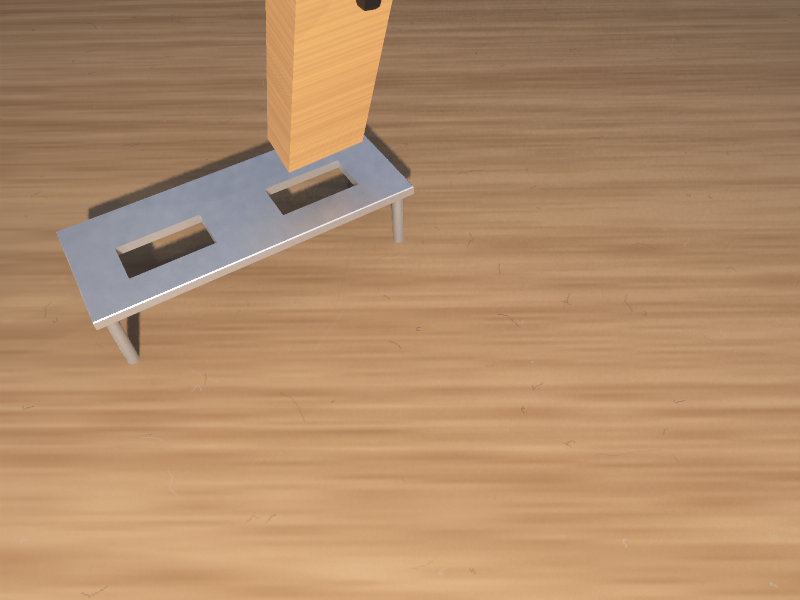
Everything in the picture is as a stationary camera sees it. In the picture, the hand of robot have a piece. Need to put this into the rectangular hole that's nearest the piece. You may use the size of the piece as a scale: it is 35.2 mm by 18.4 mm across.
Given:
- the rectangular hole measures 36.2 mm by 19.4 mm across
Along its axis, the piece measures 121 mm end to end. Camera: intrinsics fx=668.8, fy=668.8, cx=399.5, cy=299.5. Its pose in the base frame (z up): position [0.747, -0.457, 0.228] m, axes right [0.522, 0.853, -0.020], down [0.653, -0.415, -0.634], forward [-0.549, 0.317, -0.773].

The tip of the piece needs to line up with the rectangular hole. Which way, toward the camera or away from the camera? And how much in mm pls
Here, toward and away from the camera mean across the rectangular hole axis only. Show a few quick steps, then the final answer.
Tip at (315, 141), rectangular hole at (311, 186)
Gap along the axis ≈ 17.8 mm
Pushed straight in, it lands at (320, 174)
Its miss has a component of 11.1 px away from the camera
Scale that way ≈ 1.49 px/mm
Offset = 11.1 / 1.49 = 7.4 mm
Answer: toward, 7.4 mm
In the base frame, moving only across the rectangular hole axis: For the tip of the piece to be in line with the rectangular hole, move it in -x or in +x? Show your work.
Move right ≈ -4.6 mm, along [0.36, 0.93, 0.00]
Move away from the camera ≈ -7.5 mm, along [-0.93, 0.36, 0.00]
x: -4.6 × 0.36 + -7.5 × -0.93 = 5.3 mm
Answer: +x
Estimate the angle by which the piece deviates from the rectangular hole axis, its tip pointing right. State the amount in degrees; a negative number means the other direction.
-8
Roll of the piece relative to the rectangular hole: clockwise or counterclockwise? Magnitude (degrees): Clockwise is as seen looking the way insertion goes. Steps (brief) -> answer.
Across its tip, its midline runs from (280, 155) to (348, 127)
Matched to the rectangular hole, that would run from (280, 154) to (349, 128)
So it's rolled about 2° counterclockwise
Answer: counterclockwise, 2°
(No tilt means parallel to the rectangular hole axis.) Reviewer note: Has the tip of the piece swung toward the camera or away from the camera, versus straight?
The tip has swung 20° away from the camera.
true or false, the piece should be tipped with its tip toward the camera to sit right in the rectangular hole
true
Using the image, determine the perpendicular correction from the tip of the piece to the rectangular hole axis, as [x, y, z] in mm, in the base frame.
[5.3, -7.0, 0.0]
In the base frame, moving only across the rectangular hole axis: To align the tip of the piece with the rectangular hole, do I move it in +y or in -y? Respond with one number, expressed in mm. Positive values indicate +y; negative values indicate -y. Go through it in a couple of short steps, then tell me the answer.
Move right ≈ -4.6 mm, along [0.36, 0.93, 0.00]
Move away from the camera ≈ -7.5 mm, along [-0.93, 0.36, 0.00]
y: -4.6 × 0.93 + -7.5 × 0.36 = -7.0 mm
Answer: -7.0
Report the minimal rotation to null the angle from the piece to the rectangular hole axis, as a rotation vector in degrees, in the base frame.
[0, -21, 0]
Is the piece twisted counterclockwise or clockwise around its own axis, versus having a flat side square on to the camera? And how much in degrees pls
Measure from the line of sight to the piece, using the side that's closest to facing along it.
counterclockwise, 34°
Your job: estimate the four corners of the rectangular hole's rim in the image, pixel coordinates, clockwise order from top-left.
(264, 189), (337, 160), (358, 184), (283, 215)
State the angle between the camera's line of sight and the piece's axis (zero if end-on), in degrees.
34°
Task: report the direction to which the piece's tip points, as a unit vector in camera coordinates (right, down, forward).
[-0.17, 0.36, 0.92]
